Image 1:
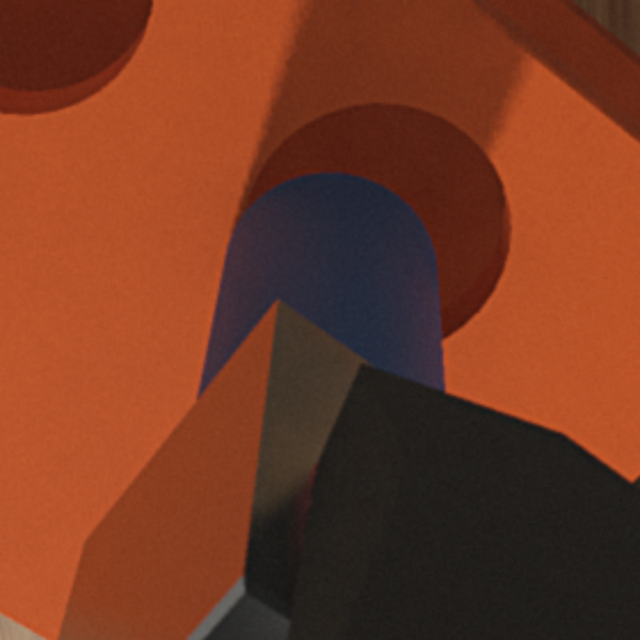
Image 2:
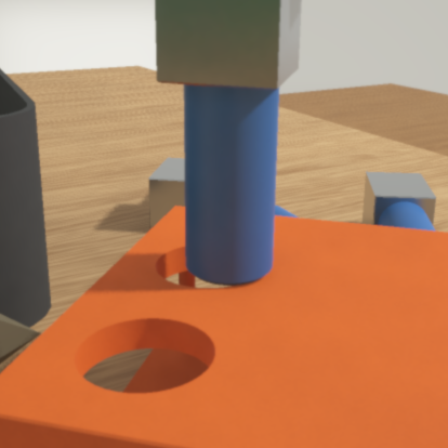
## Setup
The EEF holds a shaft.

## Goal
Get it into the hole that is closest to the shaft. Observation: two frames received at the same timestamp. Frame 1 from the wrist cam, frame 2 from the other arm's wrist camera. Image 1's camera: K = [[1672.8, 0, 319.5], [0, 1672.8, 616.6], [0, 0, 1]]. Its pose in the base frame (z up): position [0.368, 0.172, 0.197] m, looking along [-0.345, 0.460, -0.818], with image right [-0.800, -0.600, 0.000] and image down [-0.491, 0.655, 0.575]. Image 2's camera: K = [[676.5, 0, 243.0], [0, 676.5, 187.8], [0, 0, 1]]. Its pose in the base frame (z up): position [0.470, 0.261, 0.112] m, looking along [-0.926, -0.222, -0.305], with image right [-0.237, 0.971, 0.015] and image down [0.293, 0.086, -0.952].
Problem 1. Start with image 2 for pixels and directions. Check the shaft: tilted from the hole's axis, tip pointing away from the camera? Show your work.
Tip at (229, 267)
50 mm back along its center line: (232, 55)
If it were straight, that would be at (231, 54)
The difference has a component of 0.9 px towards the camera
At about 0.55 px/mm, that's 0.9 / 0.55 = 1.6 mm
Its tail end leans asin(1.6 / 50) = 2° that way, so its tip points away from the camera
Answer: yes
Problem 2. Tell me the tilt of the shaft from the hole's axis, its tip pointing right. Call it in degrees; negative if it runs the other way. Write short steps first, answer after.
Tip at (229, 267)
50 mm back along its center line: (232, 55)
If it were straight, that would be at (231, 54)
The difference has a component of 0.8 px right
At about 4.68 px/mm, that's 0.8 / 4.68 = 0.2 mm
Its tail end leans asin(0.2 / 50) = 0° that way
Answer: 0
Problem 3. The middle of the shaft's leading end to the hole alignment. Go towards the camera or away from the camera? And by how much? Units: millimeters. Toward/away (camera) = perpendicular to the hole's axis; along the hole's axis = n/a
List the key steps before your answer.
Image 2: tip at (229, 267), hole at (209, 264)
Image 1: tip at (330, 271), hole at (377, 236)
Let g be the gap along the axis, d the offset away from image 2's camera, and s the offset to the right in image 2
s ≈ 4.8 mm
In image 2 it looks -0.8 mm out along the axis: 0.91 g + 0.41 d - 0.01 s = -0.8
In image 1 it looks -4.7 mm across the axis (right is positive): 0.9 d - 0.44 s = -4.7
Solving: g = 0.5 mm, d = -2.9 mm
Answer: away, 2.9 mm
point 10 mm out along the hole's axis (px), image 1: (380, 278)
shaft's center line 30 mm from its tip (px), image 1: (321, 416)
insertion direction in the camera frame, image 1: [0.00, -0.57, 0.82]
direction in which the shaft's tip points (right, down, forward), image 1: [0.03, -0.57, 0.82]
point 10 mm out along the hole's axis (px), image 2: (209, 225)
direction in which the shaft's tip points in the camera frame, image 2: [-0.02, 0.94, 0.34]
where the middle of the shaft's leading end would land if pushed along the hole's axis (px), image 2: (229, 269)
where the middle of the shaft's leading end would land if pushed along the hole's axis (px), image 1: (330, 269)
